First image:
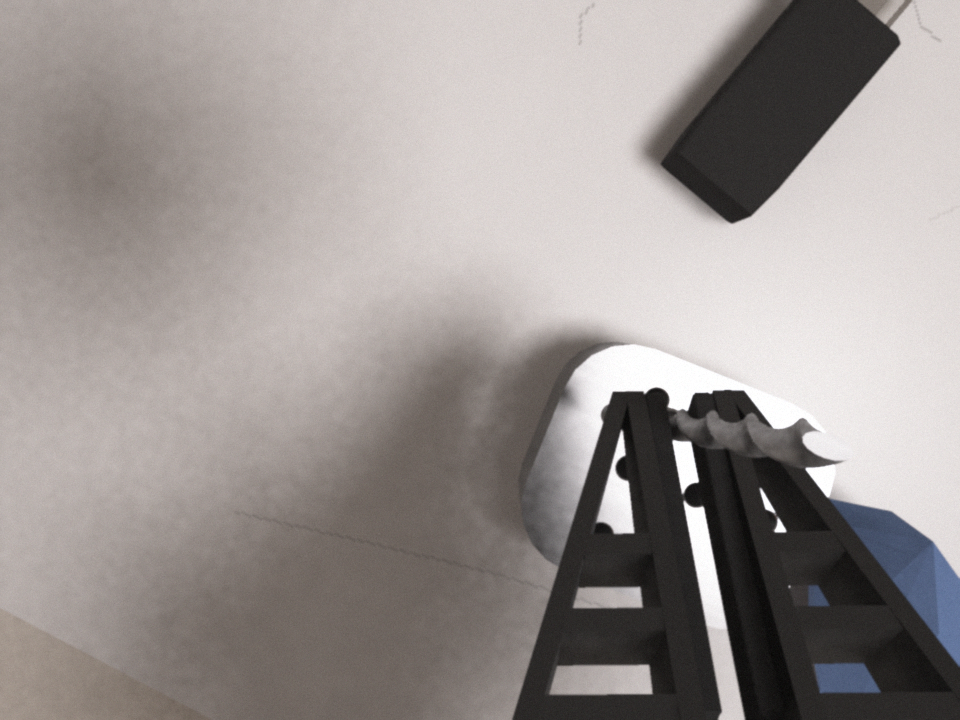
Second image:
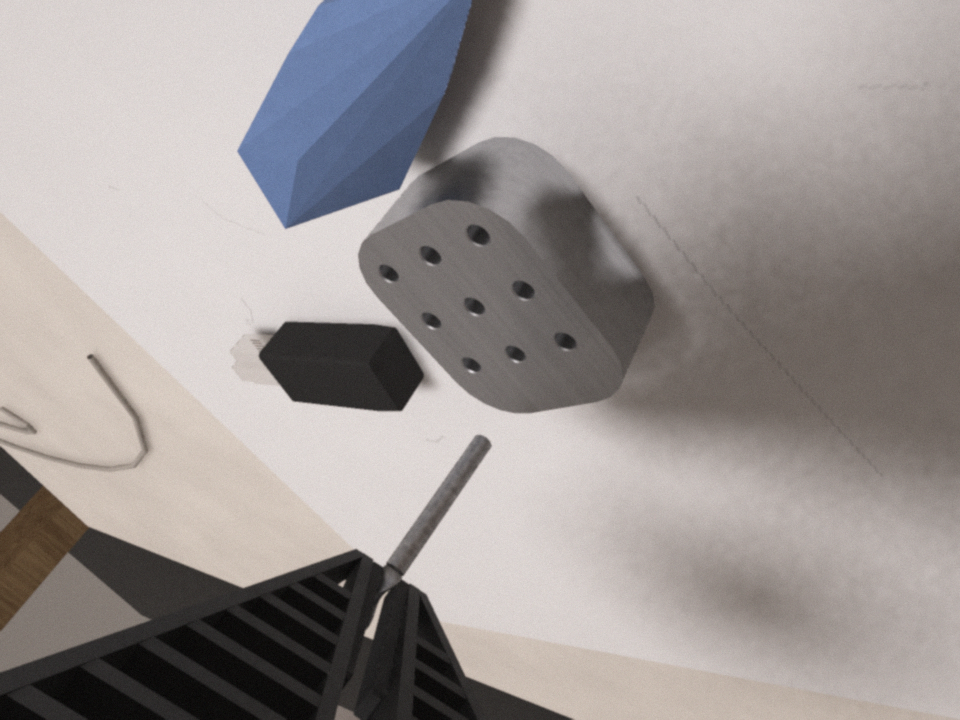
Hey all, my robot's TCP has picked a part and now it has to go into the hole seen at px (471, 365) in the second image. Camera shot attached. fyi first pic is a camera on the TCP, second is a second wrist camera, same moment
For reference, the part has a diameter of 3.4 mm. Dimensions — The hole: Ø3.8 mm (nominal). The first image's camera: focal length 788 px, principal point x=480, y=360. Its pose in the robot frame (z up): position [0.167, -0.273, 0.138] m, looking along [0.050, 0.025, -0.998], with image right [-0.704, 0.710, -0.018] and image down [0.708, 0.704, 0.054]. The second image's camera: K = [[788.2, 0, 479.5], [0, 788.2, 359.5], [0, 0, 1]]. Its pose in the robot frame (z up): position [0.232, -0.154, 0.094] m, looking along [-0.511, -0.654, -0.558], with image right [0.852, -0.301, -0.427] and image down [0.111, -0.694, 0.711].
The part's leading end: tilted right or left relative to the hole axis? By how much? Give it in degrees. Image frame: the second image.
Right, 5°
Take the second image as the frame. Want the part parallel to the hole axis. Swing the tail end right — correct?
Yes
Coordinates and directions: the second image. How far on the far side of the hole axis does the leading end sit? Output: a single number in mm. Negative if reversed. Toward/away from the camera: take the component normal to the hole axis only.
0.4
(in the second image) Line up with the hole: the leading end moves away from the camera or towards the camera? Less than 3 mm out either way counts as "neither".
neither
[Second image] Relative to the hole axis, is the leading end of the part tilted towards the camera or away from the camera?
Towards
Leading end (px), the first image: x=612, y=415
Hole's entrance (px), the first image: x=656, y=400
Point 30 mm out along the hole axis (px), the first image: x=710, y=427
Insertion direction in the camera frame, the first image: [0.02, -0.05, 1.00]
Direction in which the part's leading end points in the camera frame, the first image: [-0.06, 0.04, 1.00]
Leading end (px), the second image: x=484, y=439
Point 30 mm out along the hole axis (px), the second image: x=389, y=500
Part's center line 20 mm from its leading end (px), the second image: x=419, y=534
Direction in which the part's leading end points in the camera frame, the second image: [0.52, -0.70, 0.49]
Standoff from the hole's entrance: 11.6 mm
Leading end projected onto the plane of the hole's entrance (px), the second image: x=511, y=390
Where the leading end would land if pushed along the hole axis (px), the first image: x=600, y=405
